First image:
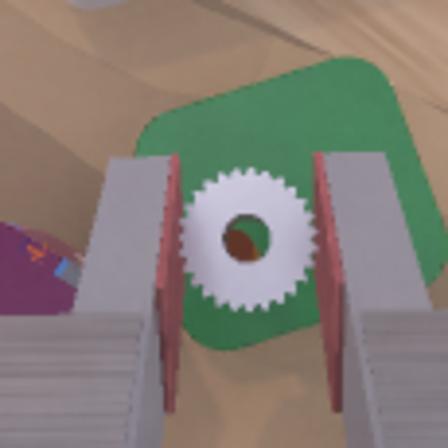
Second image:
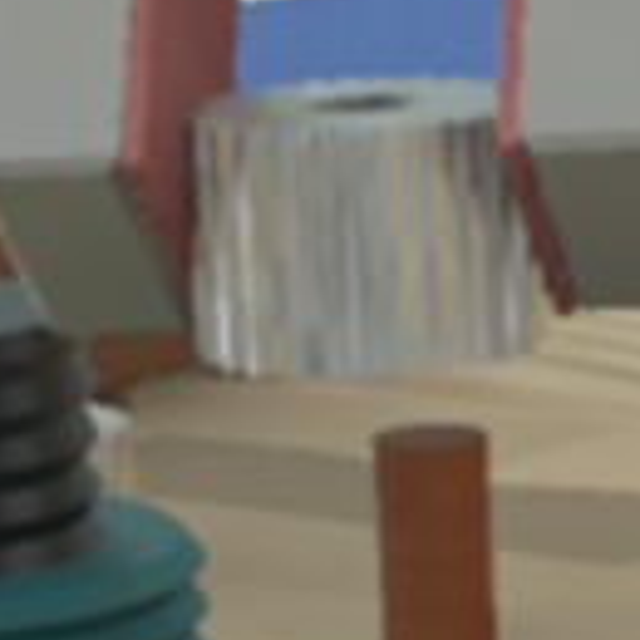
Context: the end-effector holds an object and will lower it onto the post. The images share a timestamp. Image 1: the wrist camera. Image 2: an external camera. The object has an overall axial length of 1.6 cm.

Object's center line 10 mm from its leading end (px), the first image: (248, 239)
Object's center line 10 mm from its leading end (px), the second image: (366, 196)
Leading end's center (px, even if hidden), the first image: (249, 241)
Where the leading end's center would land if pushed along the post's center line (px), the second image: (378, 439)
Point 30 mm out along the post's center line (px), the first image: (223, 244)
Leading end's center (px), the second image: (373, 345)
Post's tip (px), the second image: (430, 435)
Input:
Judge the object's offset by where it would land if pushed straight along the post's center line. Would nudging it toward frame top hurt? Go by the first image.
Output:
Yes
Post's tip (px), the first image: (233, 250)
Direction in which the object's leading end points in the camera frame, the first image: [0.07, 0.26, 0.96]
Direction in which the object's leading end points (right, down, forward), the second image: [0.04, 0.97, 0.25]
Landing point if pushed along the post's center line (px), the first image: (250, 243)
